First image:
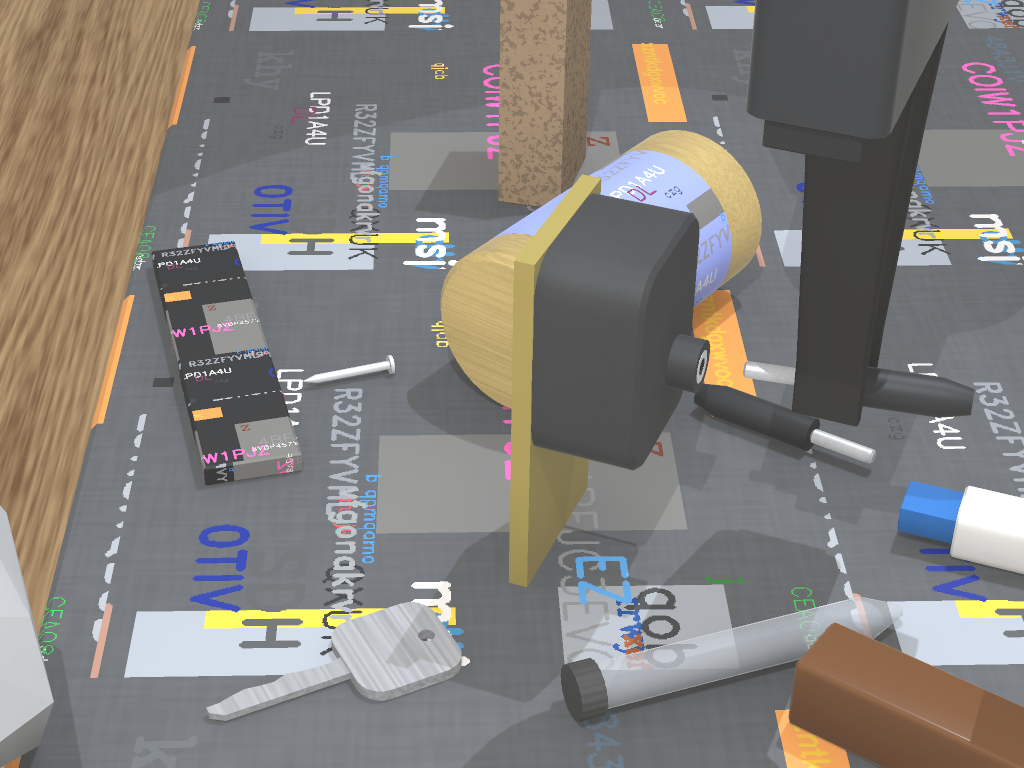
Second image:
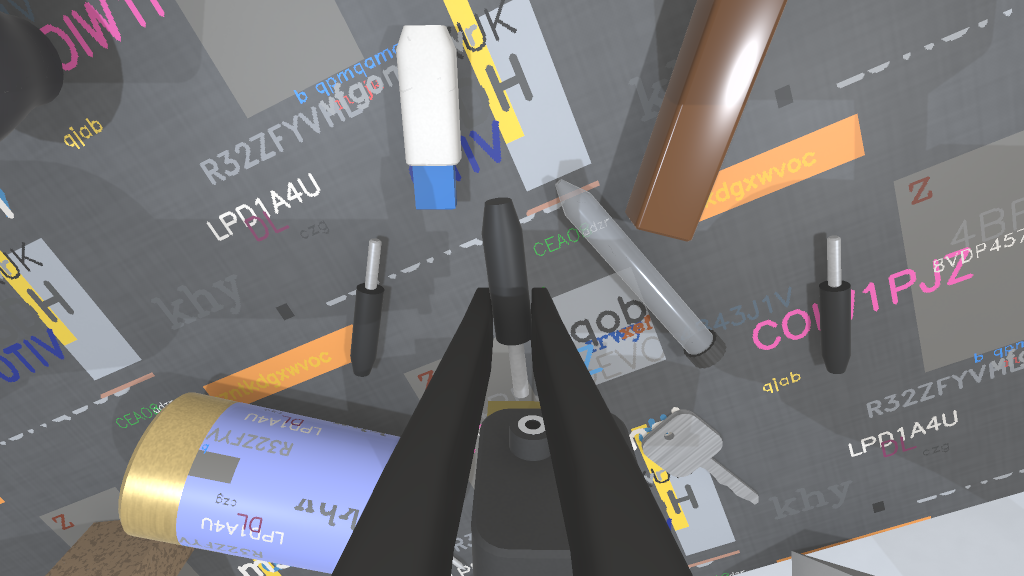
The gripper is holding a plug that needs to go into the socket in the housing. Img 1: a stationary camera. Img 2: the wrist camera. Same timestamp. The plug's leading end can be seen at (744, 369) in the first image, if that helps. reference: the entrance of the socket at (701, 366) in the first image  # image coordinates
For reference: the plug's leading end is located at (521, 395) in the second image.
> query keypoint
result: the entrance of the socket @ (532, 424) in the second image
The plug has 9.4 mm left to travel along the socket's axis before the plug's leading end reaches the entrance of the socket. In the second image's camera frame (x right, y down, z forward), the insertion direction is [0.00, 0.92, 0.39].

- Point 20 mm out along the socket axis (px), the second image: (534, 360)
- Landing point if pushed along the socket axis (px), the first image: (705, 360)
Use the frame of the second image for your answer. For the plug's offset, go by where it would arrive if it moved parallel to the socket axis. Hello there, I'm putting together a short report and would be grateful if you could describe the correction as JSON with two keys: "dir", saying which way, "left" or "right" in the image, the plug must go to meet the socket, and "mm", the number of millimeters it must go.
{"dir": "right", "mm": 3.0}
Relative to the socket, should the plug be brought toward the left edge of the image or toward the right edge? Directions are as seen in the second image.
It should be brought toward the right edge.
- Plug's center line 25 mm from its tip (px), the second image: (511, 310)
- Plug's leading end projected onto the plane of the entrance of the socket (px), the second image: (521, 424)
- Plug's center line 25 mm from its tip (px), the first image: (851, 384)
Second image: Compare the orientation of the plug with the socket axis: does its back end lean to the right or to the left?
Left
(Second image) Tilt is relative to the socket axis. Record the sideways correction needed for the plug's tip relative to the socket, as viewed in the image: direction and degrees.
Left, 6°
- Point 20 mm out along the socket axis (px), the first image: (784, 385)
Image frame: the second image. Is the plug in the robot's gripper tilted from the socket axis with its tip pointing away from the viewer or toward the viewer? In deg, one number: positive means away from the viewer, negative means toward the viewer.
1
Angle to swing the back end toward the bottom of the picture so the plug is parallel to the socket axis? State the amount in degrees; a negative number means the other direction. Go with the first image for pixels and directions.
5
